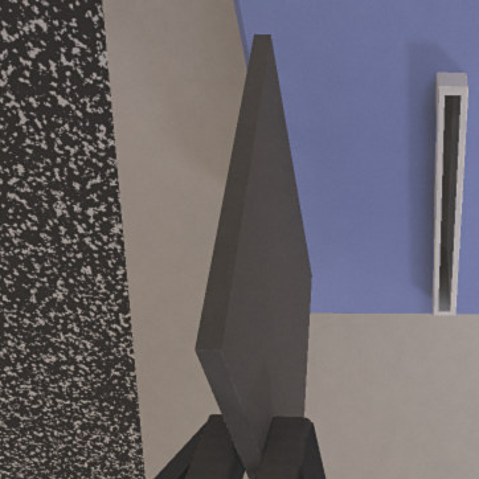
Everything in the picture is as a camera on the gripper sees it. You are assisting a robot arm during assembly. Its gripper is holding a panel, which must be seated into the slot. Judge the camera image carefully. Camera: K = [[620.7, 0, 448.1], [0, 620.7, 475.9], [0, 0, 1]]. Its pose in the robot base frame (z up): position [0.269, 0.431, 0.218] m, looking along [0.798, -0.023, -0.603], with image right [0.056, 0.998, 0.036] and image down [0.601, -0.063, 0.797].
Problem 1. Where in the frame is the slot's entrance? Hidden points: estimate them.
[448, 219]

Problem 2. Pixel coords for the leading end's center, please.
[287, 174]

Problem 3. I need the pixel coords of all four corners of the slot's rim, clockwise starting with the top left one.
[444, 94], [461, 95], [450, 311], [438, 311]

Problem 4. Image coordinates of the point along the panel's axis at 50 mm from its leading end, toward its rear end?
[273, 323]

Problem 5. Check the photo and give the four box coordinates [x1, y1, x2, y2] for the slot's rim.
[438, 94, 461, 311]

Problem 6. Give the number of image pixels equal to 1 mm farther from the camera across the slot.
3.6

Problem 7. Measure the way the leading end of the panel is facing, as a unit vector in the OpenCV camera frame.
[-0.08, -0.84, 0.53]

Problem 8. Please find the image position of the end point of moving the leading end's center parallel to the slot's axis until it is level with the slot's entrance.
[289, 167]

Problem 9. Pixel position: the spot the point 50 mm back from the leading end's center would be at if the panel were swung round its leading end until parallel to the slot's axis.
[256, 307]

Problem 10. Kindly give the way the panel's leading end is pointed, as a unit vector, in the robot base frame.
[-0.08, -0.04, -1.00]

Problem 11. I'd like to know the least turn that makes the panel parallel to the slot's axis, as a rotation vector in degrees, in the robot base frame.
[2, -5, 0]

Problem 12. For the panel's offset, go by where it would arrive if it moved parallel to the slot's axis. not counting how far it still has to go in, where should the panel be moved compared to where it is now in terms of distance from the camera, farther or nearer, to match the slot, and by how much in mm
farther, 7.7 mm

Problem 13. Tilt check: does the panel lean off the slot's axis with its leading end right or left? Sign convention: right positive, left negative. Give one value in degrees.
-3

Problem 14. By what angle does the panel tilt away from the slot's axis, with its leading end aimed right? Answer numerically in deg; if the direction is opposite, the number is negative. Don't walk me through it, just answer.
-3

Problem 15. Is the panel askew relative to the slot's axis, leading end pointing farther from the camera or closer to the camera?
Closer

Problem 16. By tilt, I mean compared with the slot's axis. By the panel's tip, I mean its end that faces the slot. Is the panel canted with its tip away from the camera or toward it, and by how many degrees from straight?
Tip toward the camera, 4°

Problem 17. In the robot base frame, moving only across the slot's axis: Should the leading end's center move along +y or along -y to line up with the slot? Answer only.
+y
